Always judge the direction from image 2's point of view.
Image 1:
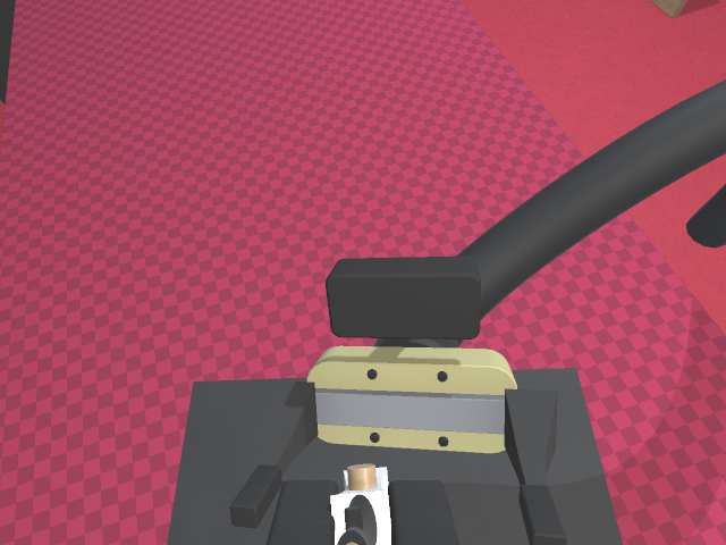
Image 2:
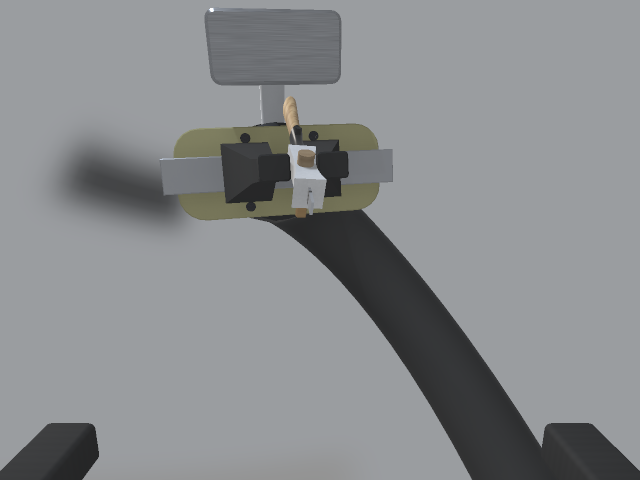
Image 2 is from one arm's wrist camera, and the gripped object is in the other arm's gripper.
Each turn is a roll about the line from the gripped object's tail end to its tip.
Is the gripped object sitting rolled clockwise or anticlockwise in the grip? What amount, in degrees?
5 degrees clockwise
